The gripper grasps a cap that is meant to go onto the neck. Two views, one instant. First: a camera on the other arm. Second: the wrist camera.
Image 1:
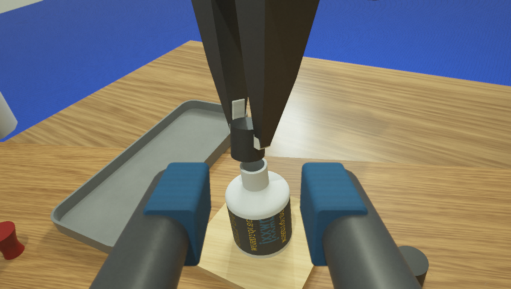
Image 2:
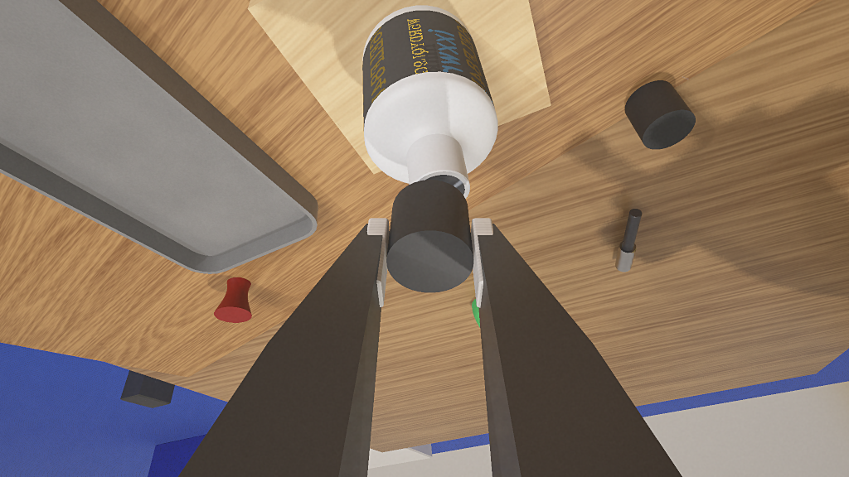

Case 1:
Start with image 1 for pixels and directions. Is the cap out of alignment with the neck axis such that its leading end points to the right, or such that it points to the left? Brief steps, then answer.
Leading end at (247, 154)
20 mm back along its center line: (247, 128)
If it were straight, that would be at (244, 131)
The difference has a component of 3.8 px to the right
At about 1.5 px/mm, that's 3.8 / 1.5 = 2.5 mm
Its rear end leans asin(2.5 / 20) = 7° that way, so its leading end points to the left
So: left

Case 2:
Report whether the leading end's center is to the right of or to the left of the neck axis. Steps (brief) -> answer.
Leading end at (247, 154), neck at (253, 164)
Gap along the axis ≈ 6.7 mm
Pushed straight on, it lands at (248, 162)
Its miss has a component of 4.1 px to the left
Scale that way ≈ 1.42 px/mm
Offset = 4.1 / 1.42 = 2.9 mm
So: left

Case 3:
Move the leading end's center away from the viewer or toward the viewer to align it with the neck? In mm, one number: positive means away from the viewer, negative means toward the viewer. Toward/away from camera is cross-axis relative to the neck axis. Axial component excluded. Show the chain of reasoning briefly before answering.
Image 1: leading end at (247, 154), neck at (253, 164)
Image 2: leading end at (430, 210), neck at (440, 192)
Let g be the gap along the axis, d the offset away from image 1's camera, and s the offset to the right in image 1
s ≈ -2.9 mm
In image 1 it looks 7.0 mm out along the axis: 0.77 g + 0.63 d = 7.0
In image 2 it looks 5.2 mm out along the axis: 0.74 g - 0.42 d - 0.52 s = 5.2
Solving: g = 6.7 mm, d = 3.0 mm
So: -3.0

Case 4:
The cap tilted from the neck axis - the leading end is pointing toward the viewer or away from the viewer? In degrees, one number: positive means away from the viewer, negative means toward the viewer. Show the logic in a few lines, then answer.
If it were straight, the cap would be seen about 52° from end-on
It's seen about 64° from end-on
Its rear end leans 64 - 52 = 12° away from the viewer, so its leading end points toward the viewer
So: -12
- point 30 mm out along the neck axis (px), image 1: (248, 128)
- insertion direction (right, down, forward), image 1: [0.10, 0.80, 0.59]
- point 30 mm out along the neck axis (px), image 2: (453, 270)
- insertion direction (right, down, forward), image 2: [-0.10, -0.80, 0.59]
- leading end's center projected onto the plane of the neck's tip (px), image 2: (428, 195)

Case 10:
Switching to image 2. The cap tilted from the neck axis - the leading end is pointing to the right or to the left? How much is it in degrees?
5° right

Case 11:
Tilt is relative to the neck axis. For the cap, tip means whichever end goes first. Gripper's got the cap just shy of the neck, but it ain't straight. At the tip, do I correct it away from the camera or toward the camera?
Toward

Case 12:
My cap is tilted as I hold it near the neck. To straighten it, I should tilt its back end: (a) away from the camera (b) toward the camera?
a
